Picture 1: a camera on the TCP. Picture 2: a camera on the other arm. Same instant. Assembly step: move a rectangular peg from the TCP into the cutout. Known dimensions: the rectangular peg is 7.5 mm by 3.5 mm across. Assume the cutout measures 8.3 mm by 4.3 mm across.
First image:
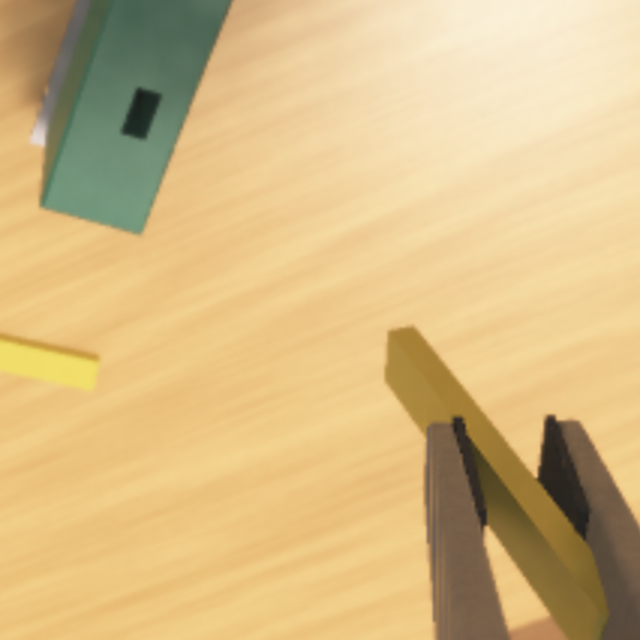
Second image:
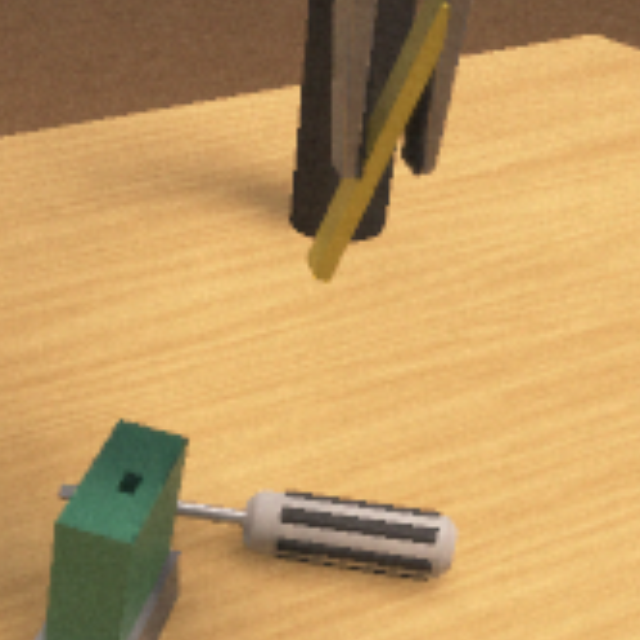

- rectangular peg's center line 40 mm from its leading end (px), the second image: (418, 57)
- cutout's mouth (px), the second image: (129, 483)
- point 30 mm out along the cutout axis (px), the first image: (149, 187)
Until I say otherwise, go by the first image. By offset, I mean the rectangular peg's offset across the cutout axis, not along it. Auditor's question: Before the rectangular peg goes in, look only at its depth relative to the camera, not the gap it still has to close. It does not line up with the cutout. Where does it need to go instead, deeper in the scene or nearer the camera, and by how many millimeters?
Nearer the camera, 18.5 mm
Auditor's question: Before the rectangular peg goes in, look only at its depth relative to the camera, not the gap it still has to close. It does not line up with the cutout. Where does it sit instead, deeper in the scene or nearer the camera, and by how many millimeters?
Deeper in the scene, 18.5 mm
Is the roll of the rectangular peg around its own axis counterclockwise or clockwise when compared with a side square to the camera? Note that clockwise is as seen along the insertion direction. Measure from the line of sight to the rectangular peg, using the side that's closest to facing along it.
clockwise
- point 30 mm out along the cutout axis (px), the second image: (146, 362)
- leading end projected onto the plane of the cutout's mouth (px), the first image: (318, 172)
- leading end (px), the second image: (316, 272)
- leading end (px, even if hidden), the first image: (397, 351)
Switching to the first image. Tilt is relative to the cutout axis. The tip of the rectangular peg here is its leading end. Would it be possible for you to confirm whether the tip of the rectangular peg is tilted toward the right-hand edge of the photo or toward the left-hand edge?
It is tilted toward the left-hand edge.
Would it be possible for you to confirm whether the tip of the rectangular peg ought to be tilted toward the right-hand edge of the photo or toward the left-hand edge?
It ought to be tilted toward the right-hand edge.
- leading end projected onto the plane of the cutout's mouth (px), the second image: (259, 520)
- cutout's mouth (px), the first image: (141, 114)
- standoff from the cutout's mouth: 57.2 mm
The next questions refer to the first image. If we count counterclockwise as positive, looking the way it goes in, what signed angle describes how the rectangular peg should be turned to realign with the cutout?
-23°
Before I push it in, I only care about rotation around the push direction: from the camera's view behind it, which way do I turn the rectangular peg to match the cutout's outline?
Clockwise
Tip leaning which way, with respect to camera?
Toward the camera.
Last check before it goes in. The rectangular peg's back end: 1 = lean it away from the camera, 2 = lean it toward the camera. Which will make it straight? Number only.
2
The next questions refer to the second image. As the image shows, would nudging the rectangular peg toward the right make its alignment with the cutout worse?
Yes
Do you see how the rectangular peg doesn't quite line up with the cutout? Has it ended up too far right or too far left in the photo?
It's ended up too far right.
